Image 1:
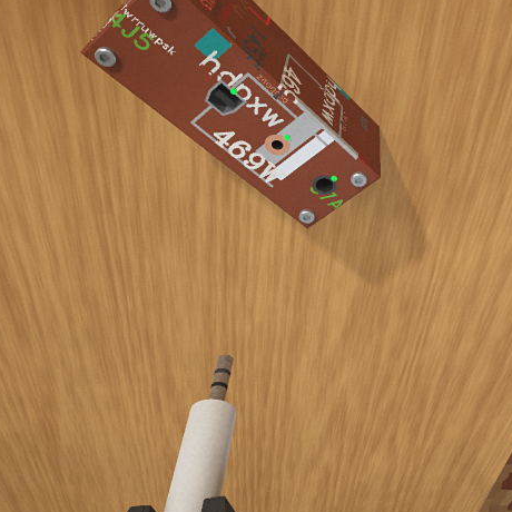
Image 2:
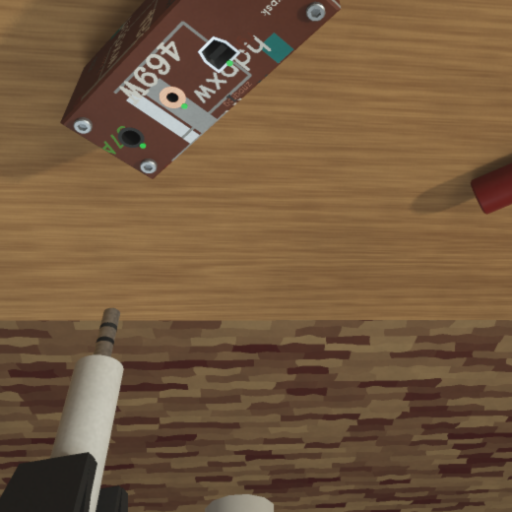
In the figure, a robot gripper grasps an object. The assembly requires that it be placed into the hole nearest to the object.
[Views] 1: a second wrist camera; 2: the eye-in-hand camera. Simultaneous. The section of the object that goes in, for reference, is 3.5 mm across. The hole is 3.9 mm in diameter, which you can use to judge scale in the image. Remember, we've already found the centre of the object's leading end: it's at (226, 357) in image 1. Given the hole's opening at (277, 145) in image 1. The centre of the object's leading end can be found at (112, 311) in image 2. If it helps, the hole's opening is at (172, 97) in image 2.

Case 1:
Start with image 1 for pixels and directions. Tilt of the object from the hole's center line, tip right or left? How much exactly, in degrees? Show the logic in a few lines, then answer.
Tip at (226, 357)
30 mm back along its center line: (196, 486)
If it were straight, that would be at (196, 486)
The difference has a component of 0.0 px left
At about 5.47 px/mm, that's 0.0 / 5.47 = 0.0 mm
Its back end leans asin(0.0 / 30) = 0° that way
Final answer: 0°
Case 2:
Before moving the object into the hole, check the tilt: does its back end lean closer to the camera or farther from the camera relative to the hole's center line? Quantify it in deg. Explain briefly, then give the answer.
If it were straight, the object would be seen about 54° from end-on
It's seen about 54° from end-on
Its back end leans 54 - 54 = 0°
Final answer: 0°
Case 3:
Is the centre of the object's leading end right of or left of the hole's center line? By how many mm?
left, 0.9 mm
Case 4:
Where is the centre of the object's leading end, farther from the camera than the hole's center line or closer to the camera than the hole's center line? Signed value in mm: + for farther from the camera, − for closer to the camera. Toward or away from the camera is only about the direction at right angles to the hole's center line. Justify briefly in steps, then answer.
Image 1: tip at (226, 357), hole at (277, 145)
Image 2: tip at (112, 311), hole at (172, 97)
Let g be the gap along the axis, d the offset away from image 1's camera, and s the offset to the right in image 1
s ≈ -0.9 mm
In image 1 it looks 50.4 mm out along the axis: 0.56 g + 0.83 d = 50.4
In image 2 it looks -3.2 mm across the axis (right is positive): -1.0 d + 0.08 s = -3.2
Solving: g = 85.4 mm, d = 3.1 mm
Final answer: 3.1
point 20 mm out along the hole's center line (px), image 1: (269, 180)
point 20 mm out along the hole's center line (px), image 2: (164, 135)
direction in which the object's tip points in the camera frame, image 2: [-0.08, -0.64, 0.77]
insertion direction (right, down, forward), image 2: [-0.08, -0.64, 0.77]
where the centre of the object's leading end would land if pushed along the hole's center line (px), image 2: (162, 93)
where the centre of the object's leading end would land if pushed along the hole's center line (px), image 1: (272, 151)
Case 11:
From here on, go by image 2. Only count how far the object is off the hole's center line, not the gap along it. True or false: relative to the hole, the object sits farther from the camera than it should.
False
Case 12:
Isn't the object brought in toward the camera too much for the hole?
Yes
